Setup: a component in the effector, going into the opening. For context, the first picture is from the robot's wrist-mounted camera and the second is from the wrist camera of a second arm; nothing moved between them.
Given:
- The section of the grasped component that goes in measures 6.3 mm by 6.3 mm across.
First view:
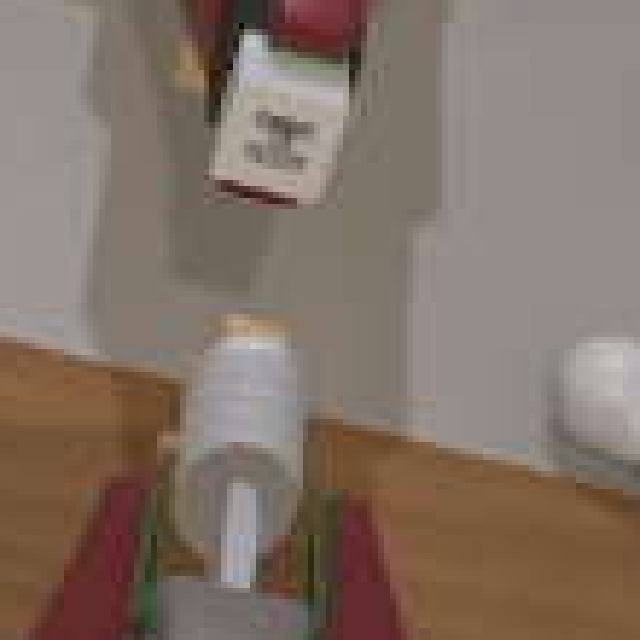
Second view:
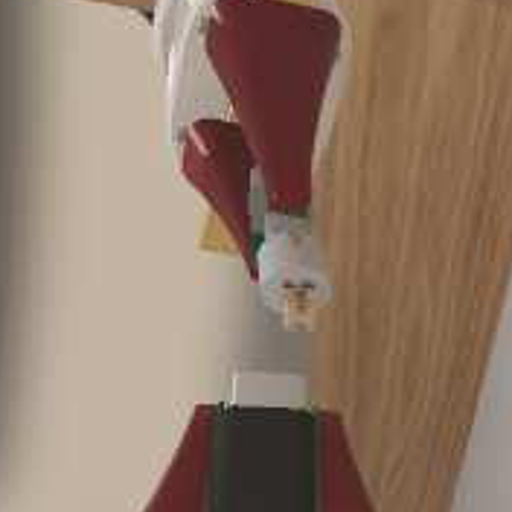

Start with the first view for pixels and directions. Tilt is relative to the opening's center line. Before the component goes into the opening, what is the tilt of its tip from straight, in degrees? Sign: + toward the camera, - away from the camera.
-6°

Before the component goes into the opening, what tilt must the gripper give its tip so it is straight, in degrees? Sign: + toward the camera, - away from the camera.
+6°

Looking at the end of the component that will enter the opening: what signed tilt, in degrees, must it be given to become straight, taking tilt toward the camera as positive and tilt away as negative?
6°

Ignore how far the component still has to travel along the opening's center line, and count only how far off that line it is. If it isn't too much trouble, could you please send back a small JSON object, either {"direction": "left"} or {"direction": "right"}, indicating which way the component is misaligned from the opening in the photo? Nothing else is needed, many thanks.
{"direction": "left"}

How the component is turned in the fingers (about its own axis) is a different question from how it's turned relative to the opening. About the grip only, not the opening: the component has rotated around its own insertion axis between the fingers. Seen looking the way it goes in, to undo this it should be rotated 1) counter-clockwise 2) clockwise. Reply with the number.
1

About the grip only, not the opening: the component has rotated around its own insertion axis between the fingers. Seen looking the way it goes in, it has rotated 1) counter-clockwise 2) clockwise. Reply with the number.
2

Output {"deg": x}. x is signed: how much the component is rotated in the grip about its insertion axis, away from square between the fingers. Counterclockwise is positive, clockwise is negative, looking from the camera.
{"deg": -11}

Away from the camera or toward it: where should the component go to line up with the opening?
Toward it
